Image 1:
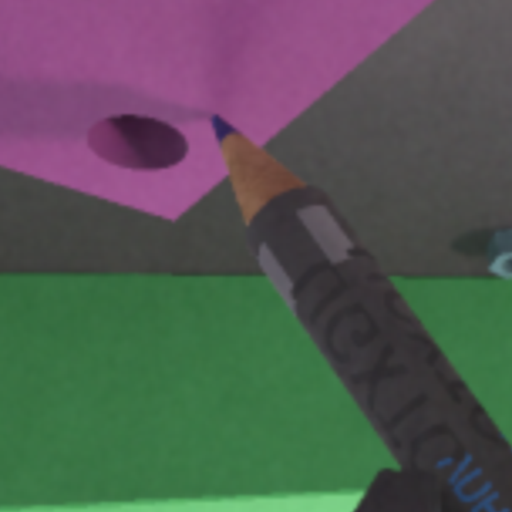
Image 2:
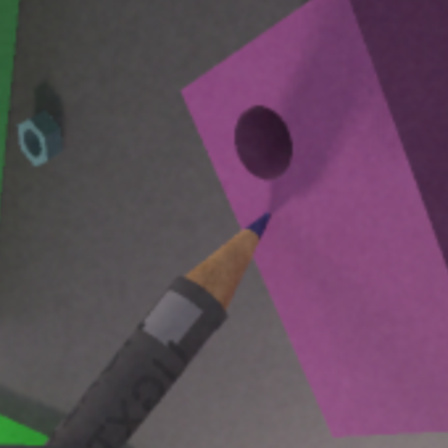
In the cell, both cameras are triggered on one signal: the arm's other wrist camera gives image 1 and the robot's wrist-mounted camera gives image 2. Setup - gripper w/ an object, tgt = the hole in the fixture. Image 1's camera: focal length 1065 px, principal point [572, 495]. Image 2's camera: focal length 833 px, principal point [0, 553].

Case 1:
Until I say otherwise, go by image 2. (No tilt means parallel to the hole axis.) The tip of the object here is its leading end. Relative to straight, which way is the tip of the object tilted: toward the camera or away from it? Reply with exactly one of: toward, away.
toward

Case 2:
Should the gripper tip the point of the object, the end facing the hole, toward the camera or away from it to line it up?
Away from it

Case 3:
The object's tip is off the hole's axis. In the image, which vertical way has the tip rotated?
Up

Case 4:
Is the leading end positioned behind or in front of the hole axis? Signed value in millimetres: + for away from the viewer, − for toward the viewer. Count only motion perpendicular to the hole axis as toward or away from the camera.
+4.7

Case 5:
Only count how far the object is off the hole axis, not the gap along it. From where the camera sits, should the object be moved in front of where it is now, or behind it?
in front
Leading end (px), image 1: [214, 118]
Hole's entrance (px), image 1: [138, 143]
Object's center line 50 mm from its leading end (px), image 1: [478, 488]
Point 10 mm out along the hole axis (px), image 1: [140, 226]
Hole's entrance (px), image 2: [262, 143]
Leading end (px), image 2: [268, 214]
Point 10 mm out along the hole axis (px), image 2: [213, 175]
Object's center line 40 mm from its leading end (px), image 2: [97, 428]
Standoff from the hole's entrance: 0.4 mm
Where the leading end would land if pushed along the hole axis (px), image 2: [270, 213]
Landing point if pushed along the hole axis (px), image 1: [214, 115]

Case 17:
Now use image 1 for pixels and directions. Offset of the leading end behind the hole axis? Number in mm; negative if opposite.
-6.3
